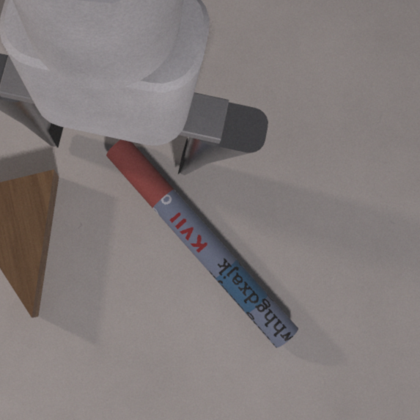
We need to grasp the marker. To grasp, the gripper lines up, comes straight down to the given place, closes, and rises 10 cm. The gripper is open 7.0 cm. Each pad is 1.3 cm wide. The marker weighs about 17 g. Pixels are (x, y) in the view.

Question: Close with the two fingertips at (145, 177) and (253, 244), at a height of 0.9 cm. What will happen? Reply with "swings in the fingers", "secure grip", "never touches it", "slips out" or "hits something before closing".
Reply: hits something before closing
